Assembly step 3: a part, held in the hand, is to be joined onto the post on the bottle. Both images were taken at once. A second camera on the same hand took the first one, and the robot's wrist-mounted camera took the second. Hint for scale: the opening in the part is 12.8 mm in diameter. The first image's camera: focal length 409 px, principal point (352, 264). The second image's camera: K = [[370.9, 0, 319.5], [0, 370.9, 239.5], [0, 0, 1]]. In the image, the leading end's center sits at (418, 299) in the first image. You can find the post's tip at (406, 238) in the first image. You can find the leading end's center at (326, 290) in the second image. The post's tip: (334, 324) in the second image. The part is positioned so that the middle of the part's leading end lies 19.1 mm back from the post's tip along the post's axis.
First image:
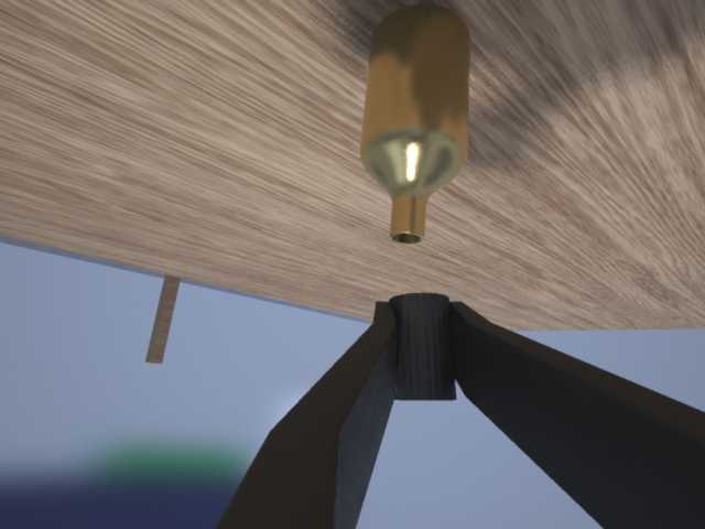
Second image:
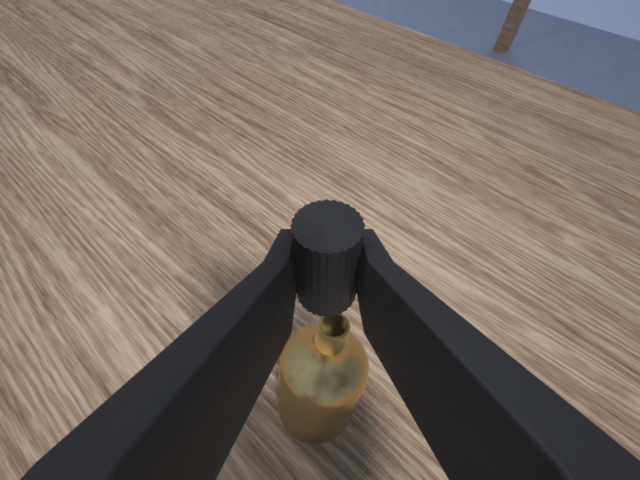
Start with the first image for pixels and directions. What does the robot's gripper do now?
Swing the part's rear end 5.9° left, pivoting on its leading end. Shift the part 4.7 mm left and 0.9 mm to the near side. Then guide it straight on.
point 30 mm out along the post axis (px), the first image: (400, 333)
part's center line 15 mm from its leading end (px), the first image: (421, 349)
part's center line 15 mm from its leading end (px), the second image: (327, 259)
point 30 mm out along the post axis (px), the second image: (347, 269)
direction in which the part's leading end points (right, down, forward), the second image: [0.00, 0.66, 0.75]
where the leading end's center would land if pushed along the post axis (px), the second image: (320, 323)
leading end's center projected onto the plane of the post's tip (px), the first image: (421, 240)
